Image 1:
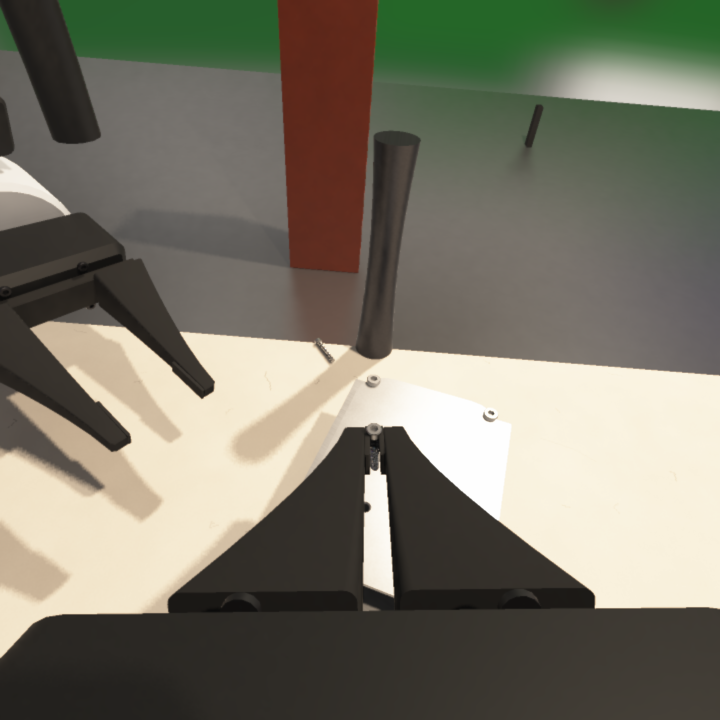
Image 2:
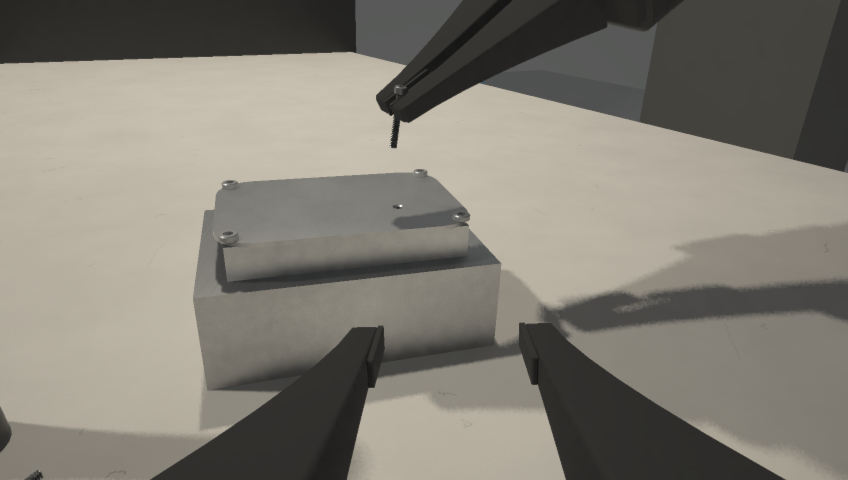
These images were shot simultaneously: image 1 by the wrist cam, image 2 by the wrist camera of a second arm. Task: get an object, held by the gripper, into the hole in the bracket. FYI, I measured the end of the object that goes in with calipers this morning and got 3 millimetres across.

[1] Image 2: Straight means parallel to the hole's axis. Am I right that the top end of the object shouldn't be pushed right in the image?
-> Yes
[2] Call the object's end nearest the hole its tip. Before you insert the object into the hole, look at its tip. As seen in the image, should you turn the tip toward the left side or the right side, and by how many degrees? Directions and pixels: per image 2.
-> The right side, 7.0 degrees
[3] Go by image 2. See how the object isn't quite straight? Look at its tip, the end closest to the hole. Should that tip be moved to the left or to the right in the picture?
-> Right
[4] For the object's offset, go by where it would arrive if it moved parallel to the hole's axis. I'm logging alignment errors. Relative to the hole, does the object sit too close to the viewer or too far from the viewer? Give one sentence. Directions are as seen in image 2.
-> It sits too far from the viewer.
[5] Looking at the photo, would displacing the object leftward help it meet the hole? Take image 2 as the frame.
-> No
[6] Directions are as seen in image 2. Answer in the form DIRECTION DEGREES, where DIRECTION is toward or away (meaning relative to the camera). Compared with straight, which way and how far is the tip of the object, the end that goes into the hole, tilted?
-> away 2.3
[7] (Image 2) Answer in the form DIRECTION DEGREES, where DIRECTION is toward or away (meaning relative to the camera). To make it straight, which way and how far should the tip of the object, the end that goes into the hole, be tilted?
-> toward 2.3
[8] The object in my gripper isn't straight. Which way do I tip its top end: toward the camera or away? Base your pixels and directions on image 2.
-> Away from the camera.
